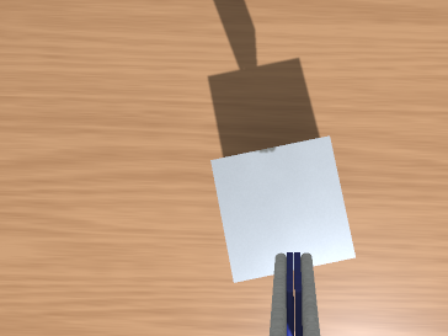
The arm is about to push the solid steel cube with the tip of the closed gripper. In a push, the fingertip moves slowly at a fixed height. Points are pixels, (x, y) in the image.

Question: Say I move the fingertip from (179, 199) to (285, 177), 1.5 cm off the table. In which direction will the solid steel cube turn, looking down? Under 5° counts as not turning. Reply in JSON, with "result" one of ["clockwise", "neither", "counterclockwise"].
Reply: {"result": "clockwise"}

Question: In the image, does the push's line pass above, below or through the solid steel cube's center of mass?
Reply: Above it

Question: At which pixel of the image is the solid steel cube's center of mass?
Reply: (283, 201)

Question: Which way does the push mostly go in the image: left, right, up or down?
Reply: right
